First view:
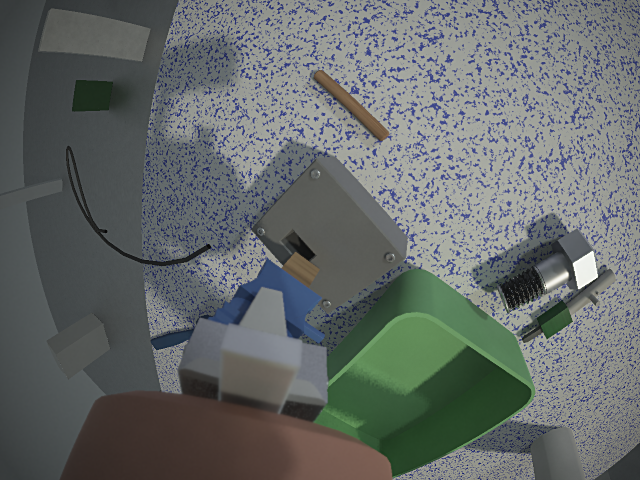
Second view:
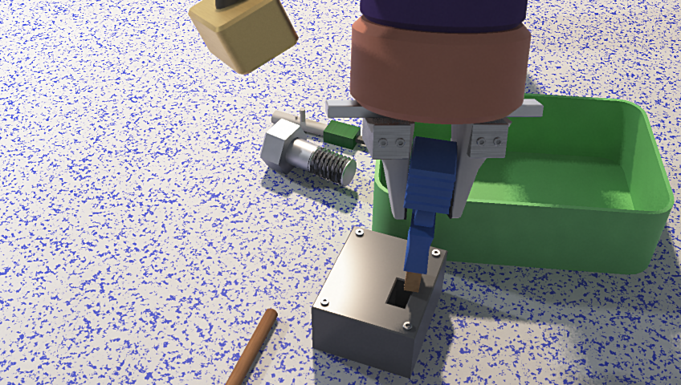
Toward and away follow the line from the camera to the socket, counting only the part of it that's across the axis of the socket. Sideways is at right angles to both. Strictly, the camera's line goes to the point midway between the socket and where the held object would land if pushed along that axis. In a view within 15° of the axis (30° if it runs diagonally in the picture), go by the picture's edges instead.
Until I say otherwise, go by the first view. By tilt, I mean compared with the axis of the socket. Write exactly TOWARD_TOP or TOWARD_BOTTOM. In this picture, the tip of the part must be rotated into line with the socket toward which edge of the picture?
TOWARD_BOTTOM
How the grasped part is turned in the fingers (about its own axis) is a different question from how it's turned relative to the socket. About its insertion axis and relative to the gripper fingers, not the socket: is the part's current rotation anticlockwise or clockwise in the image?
clockwise
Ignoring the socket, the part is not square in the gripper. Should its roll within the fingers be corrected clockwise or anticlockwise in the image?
Anticlockwise
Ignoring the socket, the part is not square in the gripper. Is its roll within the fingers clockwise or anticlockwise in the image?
Clockwise
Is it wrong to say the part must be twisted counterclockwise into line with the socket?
Yes
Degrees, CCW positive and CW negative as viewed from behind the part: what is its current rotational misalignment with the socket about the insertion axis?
12°
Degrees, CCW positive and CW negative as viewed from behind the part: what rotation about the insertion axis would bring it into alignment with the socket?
-12°
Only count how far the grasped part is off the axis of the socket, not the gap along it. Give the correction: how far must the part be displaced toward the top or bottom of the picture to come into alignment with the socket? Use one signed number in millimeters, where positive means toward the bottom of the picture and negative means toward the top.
-9.3 mm
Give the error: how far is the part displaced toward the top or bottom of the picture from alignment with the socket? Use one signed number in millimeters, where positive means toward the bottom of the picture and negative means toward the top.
+9.3 mm
